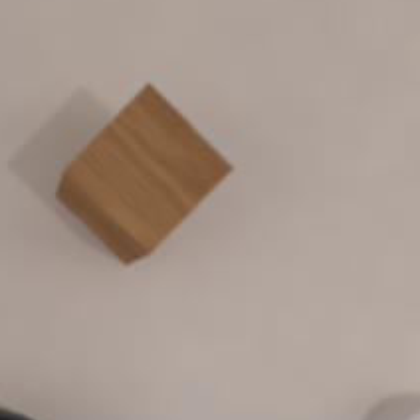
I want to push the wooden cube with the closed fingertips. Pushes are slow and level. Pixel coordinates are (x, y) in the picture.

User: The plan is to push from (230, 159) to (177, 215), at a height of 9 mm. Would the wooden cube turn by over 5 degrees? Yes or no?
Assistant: Yes
